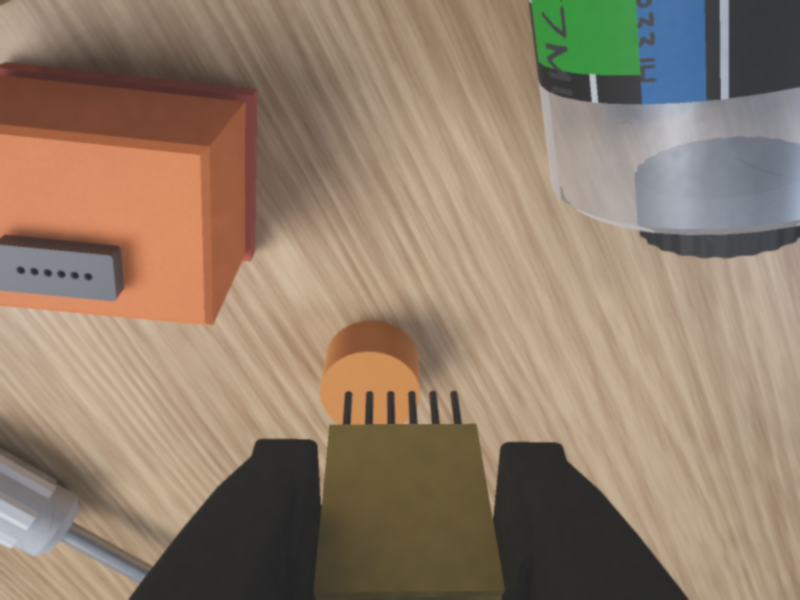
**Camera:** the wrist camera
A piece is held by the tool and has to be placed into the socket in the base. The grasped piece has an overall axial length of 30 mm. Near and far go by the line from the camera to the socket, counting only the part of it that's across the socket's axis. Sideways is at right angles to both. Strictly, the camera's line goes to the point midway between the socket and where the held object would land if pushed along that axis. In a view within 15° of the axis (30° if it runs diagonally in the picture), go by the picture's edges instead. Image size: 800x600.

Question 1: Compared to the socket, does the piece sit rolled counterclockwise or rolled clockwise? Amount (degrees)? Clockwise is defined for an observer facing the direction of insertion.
Counterclockwise, 5°
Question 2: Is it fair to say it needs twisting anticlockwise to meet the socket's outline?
No
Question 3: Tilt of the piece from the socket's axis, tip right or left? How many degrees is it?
Left, 2°
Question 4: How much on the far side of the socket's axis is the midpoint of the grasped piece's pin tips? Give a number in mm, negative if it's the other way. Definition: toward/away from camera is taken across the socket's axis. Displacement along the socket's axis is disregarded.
-43
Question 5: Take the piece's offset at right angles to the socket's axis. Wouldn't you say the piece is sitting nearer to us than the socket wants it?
Yes
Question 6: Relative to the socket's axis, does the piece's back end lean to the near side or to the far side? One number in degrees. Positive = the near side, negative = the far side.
-1
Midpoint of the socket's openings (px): (54,273)
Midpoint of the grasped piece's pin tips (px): (401,394)
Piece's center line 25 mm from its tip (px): (407,562)
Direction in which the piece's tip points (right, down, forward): [-0.02, -0.51, 0.86]
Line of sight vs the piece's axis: 38°
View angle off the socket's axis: 36°
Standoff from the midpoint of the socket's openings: 53 mm
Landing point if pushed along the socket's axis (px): (402,224)
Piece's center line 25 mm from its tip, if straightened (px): (399,556)
